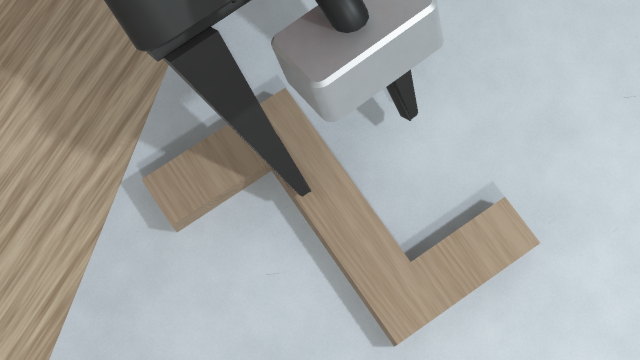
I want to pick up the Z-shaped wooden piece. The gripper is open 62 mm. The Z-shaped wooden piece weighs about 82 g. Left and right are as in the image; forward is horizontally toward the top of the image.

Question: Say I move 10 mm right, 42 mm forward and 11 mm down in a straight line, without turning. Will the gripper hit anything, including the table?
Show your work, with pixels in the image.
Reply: Path of the gripper's tip: (357, 153) to (373, 83)
Height above the table: 23 mm to 11 mm
After 4 mm, a finger hits the Z-shaped wooden piece at (305, 178).
Answer: Yes
